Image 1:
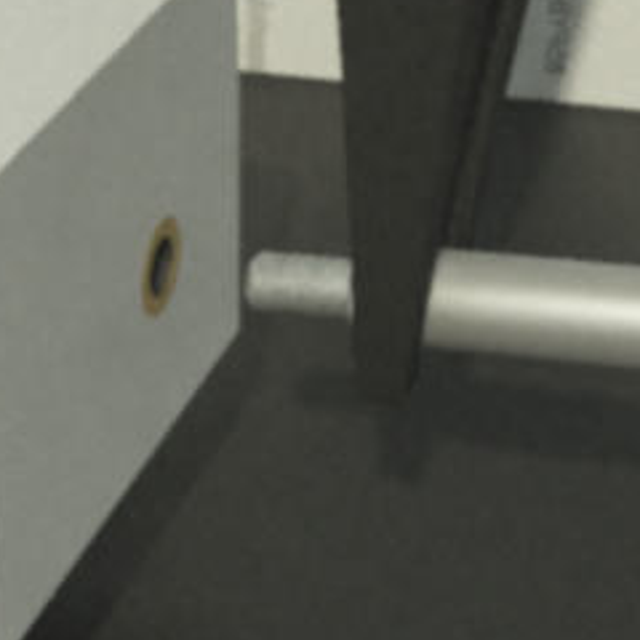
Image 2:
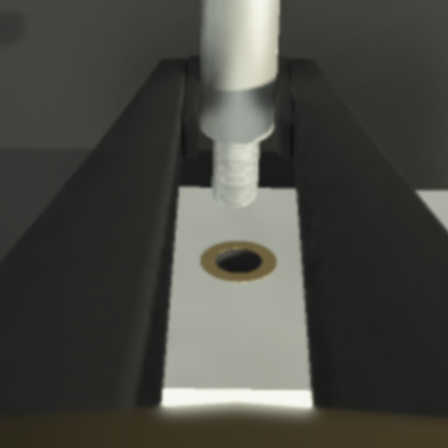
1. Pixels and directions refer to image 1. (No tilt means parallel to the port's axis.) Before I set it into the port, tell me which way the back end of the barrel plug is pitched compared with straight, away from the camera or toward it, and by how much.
Toward the camera by 4°

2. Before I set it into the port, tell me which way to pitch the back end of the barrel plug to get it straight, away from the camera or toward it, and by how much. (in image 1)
Away from the camera by 4°

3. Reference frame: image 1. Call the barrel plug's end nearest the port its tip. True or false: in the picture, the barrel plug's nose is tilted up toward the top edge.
False
